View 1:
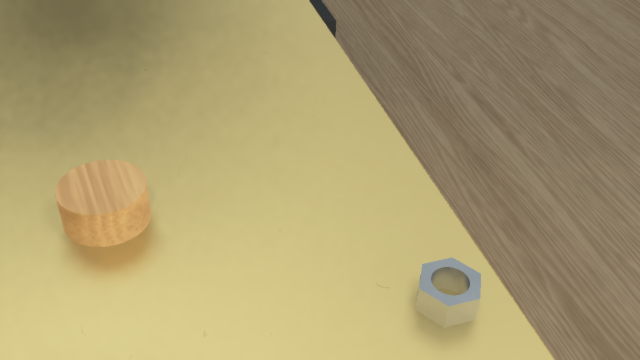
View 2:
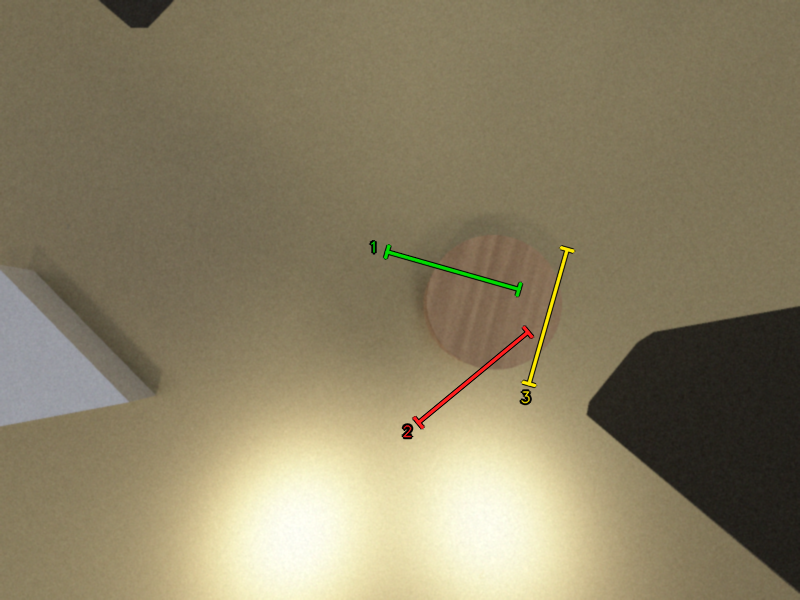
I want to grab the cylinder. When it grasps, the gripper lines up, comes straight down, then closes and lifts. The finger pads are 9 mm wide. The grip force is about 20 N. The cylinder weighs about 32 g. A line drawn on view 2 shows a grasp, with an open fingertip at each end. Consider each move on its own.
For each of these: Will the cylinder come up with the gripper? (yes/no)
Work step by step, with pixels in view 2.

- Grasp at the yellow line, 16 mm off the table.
Open fingertips: (529, 383) and (567, 249)
Way in: clear.
The fingers overlap it by 8 mm from their tips.
They only catch its edge, so the first finger pushes it aside.
Answer: no

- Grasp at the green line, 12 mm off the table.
Open fingertips: (387, 251) and (518, 289)
Way in: a finger hits the cylinder at (529, 277).
Answer: no
